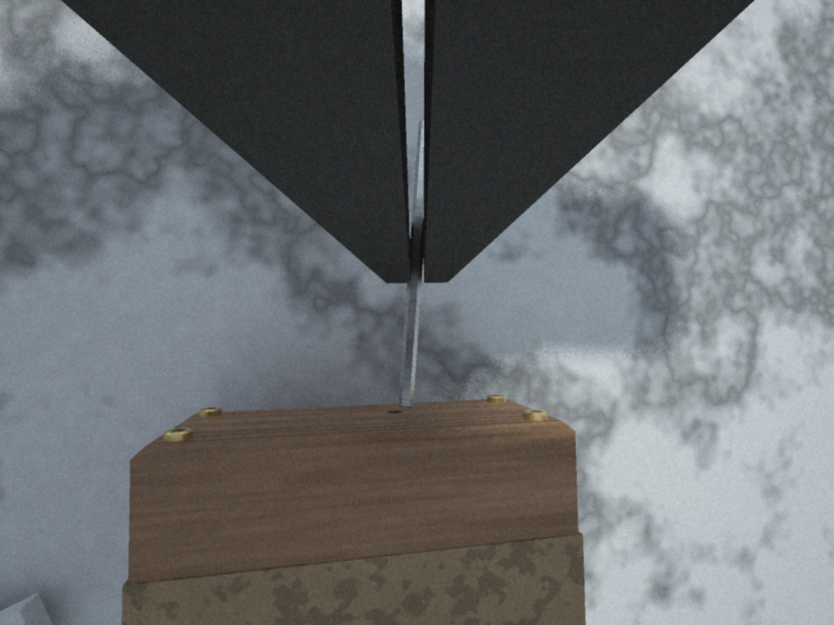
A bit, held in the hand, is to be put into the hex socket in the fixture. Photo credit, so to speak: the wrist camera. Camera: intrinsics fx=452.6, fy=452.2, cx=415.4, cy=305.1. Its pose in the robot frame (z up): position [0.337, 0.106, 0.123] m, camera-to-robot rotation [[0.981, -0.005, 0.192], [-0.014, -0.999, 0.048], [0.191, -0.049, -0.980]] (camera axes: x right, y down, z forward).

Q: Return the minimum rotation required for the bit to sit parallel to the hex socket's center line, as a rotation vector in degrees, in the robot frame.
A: [4, 0, 6]

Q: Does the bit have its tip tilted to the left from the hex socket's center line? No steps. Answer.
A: Yes

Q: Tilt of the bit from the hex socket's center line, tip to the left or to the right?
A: Left

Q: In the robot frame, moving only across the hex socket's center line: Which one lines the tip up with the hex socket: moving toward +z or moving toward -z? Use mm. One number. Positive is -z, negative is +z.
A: 3.0

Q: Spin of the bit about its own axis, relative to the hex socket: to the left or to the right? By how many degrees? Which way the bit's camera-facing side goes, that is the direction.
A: Can't tell exactly from this view: probably between 21 degrees left and 10 degrees right. I'd look again from closer, or from another side.

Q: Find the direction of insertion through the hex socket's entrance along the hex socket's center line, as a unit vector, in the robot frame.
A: [0.00, -1.00, 0.00]

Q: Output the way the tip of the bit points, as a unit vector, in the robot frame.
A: [-0.10, -0.99, 0.07]

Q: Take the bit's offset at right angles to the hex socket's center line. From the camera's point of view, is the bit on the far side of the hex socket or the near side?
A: The near side

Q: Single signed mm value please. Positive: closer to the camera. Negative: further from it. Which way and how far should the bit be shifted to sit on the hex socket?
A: -2.6

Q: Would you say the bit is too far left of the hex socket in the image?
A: No

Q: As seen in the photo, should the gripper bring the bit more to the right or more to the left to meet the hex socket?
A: It should bring it more to the left.

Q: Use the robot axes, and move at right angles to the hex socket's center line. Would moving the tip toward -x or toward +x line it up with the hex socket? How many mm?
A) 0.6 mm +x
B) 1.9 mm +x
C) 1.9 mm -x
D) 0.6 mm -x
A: C

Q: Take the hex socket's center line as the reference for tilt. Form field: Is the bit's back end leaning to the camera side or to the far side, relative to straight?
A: The back end leans 5° to the far side.

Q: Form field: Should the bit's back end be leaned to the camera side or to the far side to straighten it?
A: The back end should be leaned 5° to the camera side.

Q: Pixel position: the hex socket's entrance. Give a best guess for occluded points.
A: [394, 412]

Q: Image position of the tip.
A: [405, 406]

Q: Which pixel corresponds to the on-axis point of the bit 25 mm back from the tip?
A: [413, 293]

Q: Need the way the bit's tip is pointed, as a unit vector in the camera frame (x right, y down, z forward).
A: [-0.07, 0.99, -0.13]

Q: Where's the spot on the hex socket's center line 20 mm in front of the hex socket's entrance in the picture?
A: [393, 322]

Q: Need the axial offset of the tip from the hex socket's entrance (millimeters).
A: 1.6

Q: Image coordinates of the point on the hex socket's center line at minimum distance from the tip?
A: [394, 405]

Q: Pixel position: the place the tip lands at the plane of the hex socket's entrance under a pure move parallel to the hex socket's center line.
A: [405, 414]
